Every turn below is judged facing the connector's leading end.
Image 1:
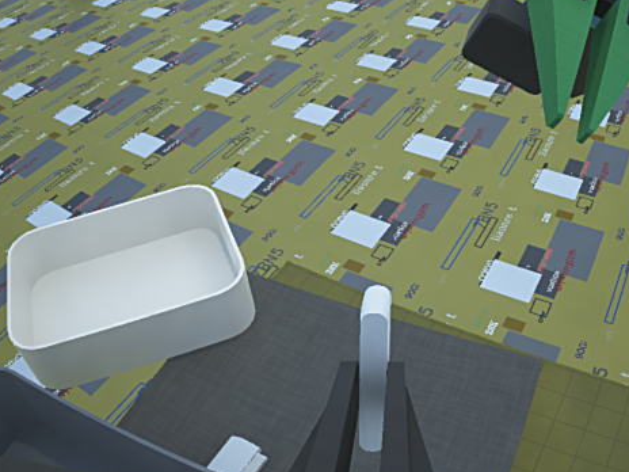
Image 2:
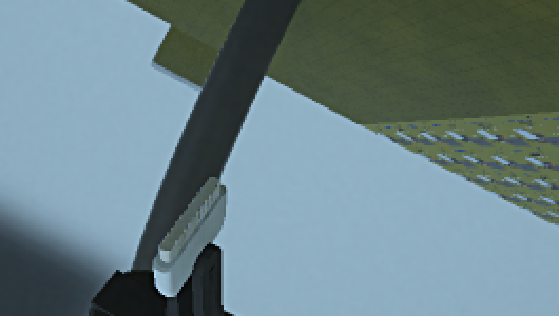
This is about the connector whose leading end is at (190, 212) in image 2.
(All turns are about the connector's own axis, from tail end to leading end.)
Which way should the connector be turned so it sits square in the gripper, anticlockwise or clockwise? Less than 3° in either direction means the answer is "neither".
neither
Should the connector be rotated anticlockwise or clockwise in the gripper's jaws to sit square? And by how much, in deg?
2° clockwise
